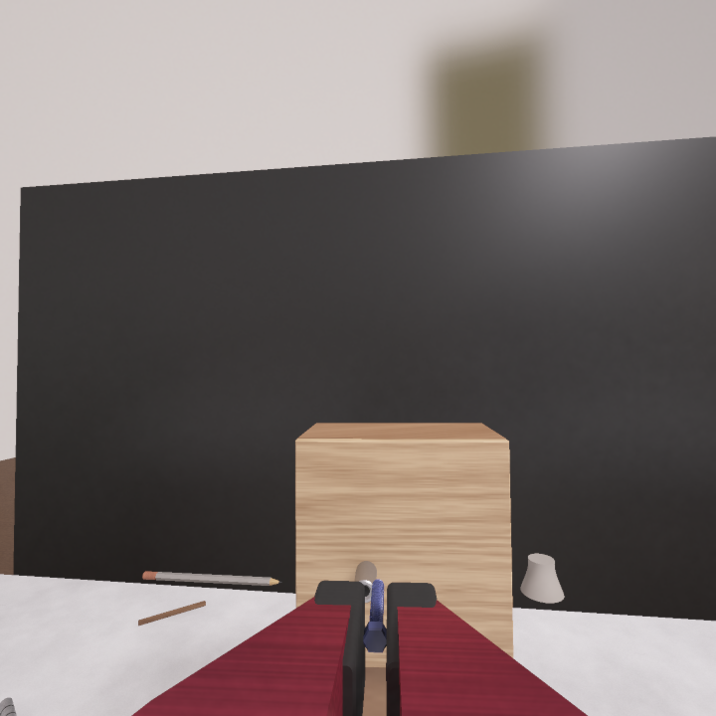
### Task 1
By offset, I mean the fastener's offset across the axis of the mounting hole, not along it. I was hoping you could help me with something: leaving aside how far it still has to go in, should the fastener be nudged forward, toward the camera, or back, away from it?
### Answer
back
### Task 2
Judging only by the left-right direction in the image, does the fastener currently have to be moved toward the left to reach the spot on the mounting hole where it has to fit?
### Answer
Yes
